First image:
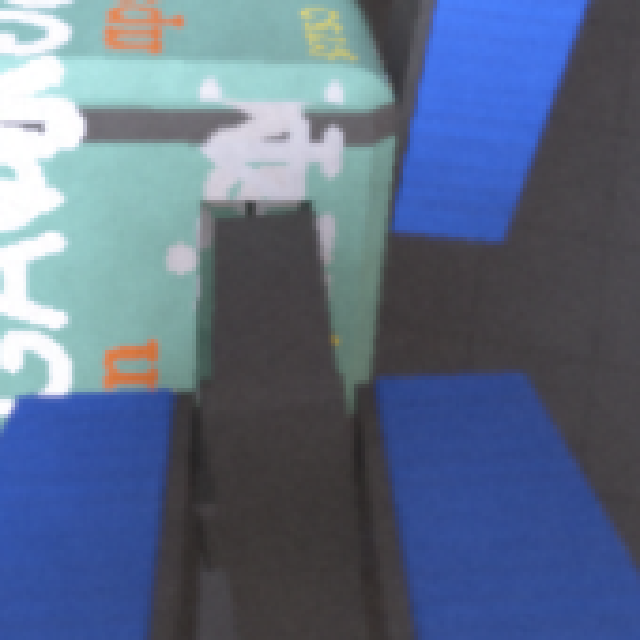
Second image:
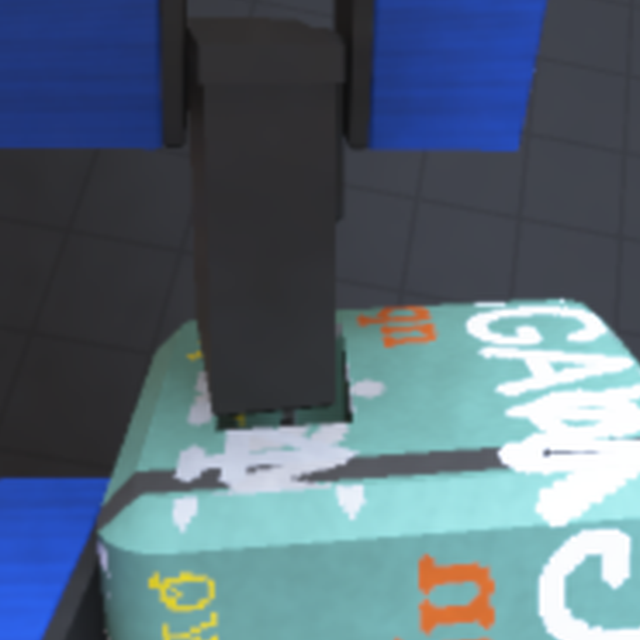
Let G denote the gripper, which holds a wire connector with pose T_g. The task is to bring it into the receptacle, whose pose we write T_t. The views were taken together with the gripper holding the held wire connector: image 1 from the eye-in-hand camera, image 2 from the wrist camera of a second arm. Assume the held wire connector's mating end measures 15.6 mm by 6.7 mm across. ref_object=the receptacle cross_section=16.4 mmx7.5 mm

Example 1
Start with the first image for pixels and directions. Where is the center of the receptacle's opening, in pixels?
(251, 303)
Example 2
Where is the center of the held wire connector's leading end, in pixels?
(276, 309)
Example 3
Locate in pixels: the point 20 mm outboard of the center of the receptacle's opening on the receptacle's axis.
(269, 521)
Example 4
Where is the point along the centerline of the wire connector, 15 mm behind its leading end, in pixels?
(285, 462)
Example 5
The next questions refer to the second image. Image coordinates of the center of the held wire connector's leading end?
(258, 361)
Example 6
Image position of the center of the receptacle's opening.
(286, 370)
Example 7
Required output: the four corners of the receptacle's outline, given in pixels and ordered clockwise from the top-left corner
(232, 328), (341, 323), (353, 422), (214, 431)
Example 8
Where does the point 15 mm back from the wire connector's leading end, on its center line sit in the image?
(255, 122)
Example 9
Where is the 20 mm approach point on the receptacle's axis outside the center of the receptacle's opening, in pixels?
(272, 47)
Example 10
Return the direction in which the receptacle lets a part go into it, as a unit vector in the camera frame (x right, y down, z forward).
[0.01, 0.97, 0.23]
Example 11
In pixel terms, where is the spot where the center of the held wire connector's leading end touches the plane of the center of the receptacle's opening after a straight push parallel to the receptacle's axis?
(259, 371)
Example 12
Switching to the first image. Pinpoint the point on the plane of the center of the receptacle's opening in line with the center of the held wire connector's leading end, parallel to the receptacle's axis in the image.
(275, 303)
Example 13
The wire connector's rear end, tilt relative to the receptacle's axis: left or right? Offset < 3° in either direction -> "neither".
neither
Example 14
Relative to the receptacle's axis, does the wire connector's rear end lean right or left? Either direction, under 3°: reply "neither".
neither
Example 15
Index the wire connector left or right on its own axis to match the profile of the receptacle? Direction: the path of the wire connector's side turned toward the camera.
Right
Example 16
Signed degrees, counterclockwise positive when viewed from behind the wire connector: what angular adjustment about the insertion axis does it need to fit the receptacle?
-8
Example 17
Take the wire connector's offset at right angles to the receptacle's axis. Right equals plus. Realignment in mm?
-1.6 mm
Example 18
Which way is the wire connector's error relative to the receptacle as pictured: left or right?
Right
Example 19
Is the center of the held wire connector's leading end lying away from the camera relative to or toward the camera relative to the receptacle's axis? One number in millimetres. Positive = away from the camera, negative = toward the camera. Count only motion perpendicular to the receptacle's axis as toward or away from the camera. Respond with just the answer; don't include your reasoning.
0.3
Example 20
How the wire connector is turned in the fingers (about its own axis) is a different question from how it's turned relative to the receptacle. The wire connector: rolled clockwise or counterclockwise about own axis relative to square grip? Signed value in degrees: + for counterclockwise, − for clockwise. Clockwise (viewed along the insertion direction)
4
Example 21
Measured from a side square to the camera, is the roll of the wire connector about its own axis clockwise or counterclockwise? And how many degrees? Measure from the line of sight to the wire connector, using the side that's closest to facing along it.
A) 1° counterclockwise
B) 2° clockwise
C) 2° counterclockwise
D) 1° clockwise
C
